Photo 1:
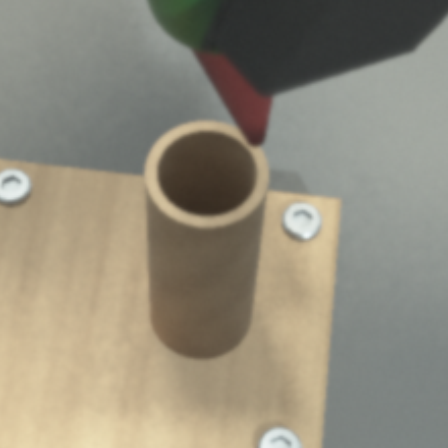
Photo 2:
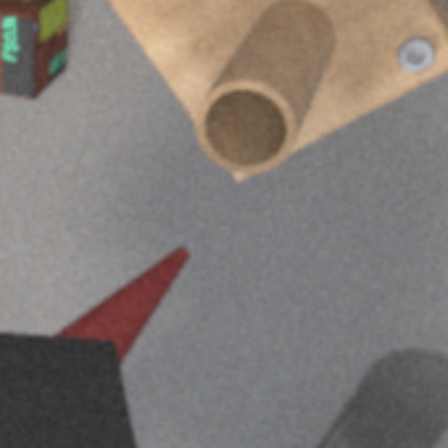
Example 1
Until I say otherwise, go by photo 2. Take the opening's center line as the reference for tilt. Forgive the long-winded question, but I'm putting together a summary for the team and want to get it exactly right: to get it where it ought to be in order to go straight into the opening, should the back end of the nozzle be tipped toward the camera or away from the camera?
Toward
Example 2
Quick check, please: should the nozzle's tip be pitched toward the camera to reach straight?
No
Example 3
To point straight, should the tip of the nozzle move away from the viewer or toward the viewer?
away
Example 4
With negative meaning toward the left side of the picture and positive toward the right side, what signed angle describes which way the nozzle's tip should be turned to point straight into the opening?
-11°
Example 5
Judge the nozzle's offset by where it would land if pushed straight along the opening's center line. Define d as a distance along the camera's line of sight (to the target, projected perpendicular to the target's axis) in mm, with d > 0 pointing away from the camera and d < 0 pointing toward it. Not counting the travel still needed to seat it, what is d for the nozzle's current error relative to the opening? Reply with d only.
9.5
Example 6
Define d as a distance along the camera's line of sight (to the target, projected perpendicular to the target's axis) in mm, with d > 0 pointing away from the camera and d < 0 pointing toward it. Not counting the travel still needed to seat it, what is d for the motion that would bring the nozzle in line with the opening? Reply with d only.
-9.5
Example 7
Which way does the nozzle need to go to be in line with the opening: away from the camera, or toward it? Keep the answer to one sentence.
It needs to go toward the camera.
